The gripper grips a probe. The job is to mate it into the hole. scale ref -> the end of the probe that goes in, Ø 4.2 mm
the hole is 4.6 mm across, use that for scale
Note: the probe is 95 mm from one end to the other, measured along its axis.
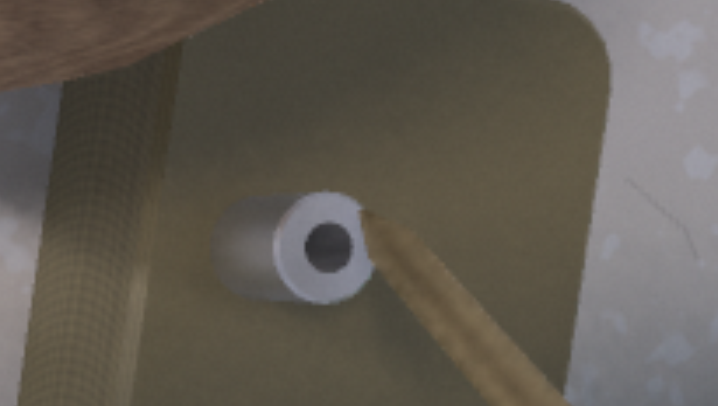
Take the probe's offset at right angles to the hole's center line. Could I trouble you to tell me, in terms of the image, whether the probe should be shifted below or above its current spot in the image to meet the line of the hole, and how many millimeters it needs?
Below, 3 mm
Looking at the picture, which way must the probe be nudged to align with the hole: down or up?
Down
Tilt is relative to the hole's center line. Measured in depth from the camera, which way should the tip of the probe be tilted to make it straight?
Toward the camera
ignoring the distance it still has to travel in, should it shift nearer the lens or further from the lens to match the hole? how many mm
nearer the lens, 2 mm
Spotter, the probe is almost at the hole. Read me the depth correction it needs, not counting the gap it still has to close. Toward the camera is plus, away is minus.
+2 mm
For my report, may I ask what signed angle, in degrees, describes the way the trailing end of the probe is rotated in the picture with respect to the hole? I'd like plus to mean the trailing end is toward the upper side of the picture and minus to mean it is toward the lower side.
-30°
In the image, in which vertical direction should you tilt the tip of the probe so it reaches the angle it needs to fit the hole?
Down
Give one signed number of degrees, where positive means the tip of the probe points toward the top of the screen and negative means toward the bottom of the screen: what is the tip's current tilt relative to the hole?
30
